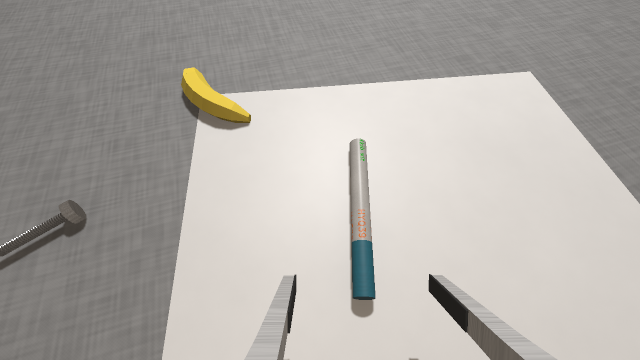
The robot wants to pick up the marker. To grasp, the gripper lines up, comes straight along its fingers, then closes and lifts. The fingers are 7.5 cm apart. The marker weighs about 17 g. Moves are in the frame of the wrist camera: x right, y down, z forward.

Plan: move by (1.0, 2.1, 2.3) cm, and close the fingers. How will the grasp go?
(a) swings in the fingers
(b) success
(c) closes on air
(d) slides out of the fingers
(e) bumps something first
c
